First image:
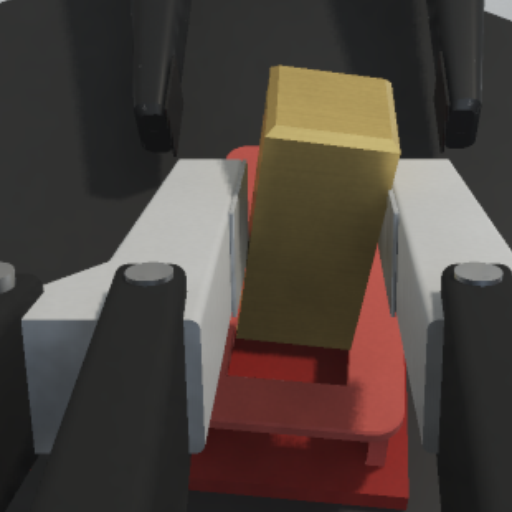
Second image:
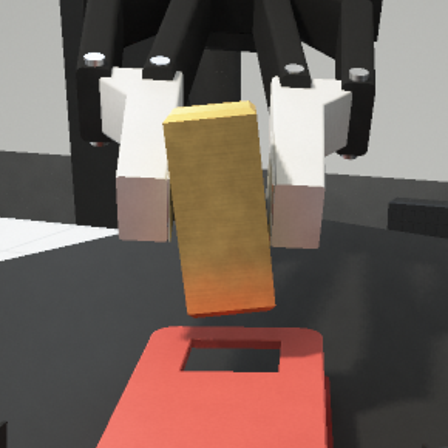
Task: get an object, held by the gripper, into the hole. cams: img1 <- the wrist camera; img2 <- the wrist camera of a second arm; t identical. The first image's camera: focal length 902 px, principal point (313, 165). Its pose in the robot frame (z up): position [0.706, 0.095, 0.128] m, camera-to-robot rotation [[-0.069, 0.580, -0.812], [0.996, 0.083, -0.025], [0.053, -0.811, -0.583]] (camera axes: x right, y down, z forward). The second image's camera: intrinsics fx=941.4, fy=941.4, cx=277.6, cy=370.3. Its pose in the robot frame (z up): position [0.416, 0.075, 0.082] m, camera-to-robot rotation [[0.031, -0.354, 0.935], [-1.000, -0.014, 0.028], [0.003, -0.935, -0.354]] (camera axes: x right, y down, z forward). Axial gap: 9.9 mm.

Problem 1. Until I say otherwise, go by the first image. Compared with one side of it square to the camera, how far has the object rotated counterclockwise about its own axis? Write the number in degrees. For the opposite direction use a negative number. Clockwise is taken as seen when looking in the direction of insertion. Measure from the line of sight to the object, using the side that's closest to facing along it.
7

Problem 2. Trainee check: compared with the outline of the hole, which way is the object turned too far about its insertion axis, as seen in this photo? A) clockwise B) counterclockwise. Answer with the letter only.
B

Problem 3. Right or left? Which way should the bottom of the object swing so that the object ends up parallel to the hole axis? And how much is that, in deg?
5° right

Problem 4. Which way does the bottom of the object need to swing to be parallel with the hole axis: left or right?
right

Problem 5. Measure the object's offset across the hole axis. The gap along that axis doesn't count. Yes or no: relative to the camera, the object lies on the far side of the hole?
No
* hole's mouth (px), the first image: (292, 335)
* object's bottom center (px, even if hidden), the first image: (293, 308)
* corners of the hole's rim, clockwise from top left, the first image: (242, 290), (351, 299), (347, 384), (226, 374)
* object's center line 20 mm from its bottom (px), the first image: (312, 211)
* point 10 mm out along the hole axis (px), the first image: (294, 291)
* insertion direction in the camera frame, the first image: [-0.05, 0.81, 0.58]
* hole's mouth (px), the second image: (232, 354)
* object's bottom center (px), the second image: (232, 303)
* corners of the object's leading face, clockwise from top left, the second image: (197, 297), (267, 290), (269, 310), (194, 318)
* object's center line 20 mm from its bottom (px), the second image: (221, 207)
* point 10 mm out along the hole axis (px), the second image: (232, 308)
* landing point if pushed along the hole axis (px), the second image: (233, 348)
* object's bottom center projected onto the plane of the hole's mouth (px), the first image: (291, 351)
